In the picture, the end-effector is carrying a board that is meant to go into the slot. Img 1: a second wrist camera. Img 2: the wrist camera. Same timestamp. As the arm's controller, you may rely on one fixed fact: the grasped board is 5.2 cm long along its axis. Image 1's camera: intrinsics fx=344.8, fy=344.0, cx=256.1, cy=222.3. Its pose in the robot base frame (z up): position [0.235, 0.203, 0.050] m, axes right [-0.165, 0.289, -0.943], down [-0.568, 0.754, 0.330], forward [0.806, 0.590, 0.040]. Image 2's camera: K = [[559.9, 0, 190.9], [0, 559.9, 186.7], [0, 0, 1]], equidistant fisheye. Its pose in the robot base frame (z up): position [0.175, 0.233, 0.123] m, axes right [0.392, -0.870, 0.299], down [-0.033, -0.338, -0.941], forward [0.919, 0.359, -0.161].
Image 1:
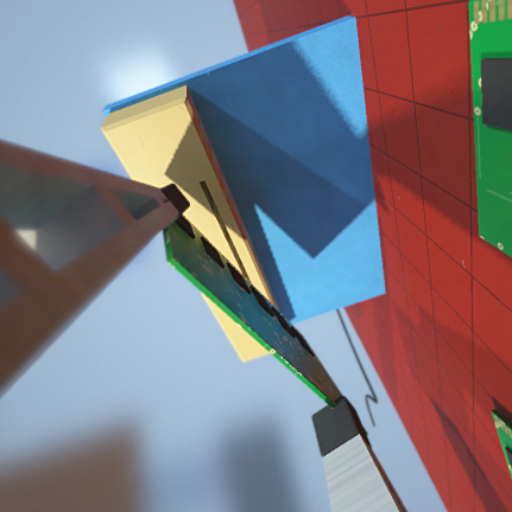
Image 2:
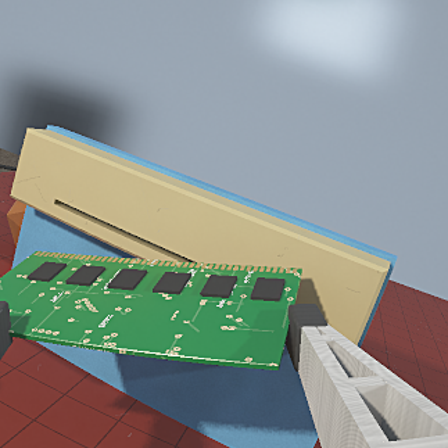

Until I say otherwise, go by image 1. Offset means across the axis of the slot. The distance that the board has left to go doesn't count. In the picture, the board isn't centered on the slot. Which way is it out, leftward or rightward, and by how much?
Leftward, 1.0 mm
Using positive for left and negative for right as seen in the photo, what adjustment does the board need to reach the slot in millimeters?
-1.0 mm
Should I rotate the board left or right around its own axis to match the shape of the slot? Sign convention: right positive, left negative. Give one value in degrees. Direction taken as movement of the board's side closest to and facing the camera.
17
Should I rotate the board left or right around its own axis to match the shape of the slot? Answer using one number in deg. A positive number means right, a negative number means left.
17
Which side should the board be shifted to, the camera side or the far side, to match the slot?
The far side, 7.3 mm.
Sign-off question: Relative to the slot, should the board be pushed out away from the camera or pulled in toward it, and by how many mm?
Out away from the camera, 7.3 mm
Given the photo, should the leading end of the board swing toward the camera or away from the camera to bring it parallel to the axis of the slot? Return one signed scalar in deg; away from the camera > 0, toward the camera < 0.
-13
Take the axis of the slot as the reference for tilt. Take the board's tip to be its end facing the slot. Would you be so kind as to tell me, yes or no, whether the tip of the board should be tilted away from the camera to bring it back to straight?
No
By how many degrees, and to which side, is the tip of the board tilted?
10° to the left
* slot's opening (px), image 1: (241, 267)
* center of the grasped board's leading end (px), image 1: (240, 275)
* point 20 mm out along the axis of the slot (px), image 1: (248, 301)
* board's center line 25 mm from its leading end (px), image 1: (259, 310)
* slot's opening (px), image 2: (156, 247)
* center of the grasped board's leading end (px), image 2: (158, 262)
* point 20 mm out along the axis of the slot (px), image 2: (128, 256)
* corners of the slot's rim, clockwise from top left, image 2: (58, 200), (274, 295), (272, 301), (57, 205)
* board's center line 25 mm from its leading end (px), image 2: (130, 297)
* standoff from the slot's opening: 12.1 mm
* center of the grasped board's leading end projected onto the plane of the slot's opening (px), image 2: (174, 256)
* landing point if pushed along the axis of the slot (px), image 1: (237, 255)
